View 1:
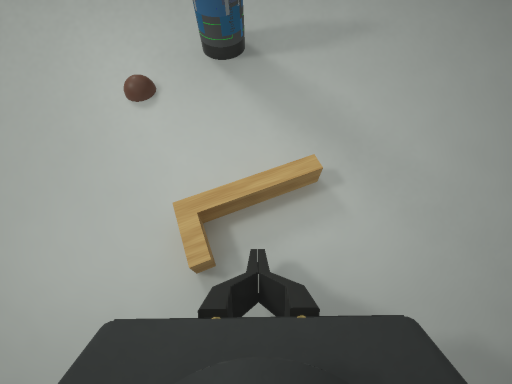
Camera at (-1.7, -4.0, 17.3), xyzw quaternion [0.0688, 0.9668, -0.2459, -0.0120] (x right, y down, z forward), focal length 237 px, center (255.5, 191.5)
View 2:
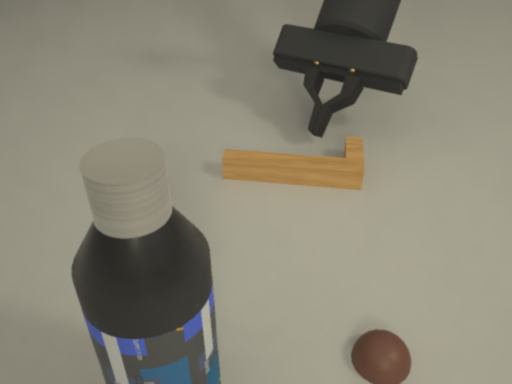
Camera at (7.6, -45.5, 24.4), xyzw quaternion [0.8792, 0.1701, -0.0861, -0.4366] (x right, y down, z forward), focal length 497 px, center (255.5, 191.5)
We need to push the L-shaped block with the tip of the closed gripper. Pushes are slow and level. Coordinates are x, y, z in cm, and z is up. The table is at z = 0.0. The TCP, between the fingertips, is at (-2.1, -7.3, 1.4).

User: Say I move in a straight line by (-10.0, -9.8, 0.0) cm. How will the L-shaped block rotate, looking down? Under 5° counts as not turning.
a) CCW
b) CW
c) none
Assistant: c
